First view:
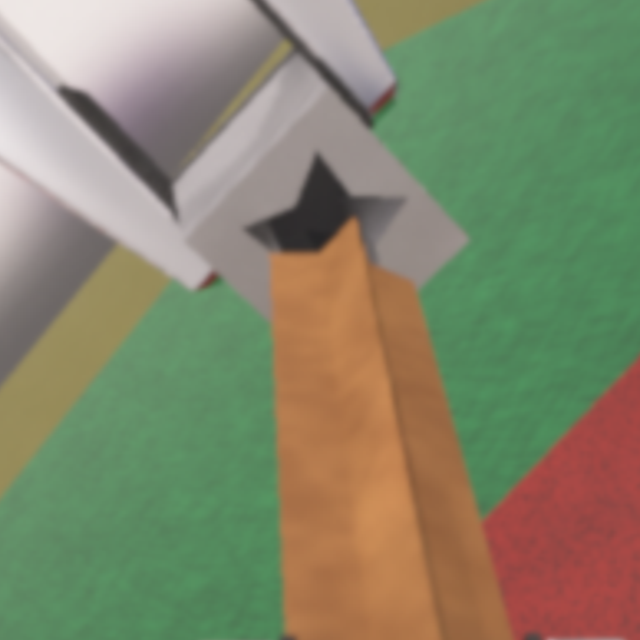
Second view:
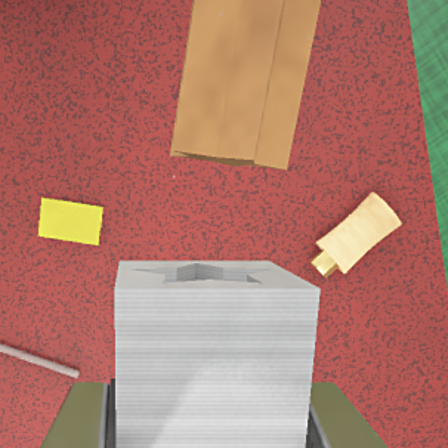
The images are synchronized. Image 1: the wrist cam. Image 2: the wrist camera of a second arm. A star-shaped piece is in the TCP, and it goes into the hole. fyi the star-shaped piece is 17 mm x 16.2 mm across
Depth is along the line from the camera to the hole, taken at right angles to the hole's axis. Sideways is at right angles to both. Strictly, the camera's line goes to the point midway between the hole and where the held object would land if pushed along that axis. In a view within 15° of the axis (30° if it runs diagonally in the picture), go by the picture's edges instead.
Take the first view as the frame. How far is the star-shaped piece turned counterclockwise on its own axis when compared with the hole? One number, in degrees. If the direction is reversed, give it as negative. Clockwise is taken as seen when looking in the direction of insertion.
-20
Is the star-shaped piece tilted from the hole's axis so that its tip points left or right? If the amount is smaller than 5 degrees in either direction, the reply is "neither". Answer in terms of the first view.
right
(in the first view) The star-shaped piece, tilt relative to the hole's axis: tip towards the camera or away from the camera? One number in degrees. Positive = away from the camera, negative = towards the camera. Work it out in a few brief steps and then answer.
Tip at (336, 290)
50 mm back along its center line: (372, 533)
If it were straight, that would be at (433, 479)
The difference has a component of 22.6 px away from the camera
At about 10.61 px/mm, that's 22.6 / 10.61 = 2.1 mm
Its back end leans asin(2.1 / 50) = 2° that way, so its tip points towards the camera
=> -2
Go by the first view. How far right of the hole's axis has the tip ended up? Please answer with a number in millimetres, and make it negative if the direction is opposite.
-1.9
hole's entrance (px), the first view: (328, 240)
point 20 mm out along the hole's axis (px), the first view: (355, 288)
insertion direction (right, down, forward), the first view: [-0.11, -0.48, 0.87]
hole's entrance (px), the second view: (204, 272)
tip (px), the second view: (222, 160)
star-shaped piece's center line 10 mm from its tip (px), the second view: (236, 82)
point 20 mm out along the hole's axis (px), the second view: (209, 126)
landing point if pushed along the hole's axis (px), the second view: (218, 272)
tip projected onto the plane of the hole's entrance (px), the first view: (317, 252)
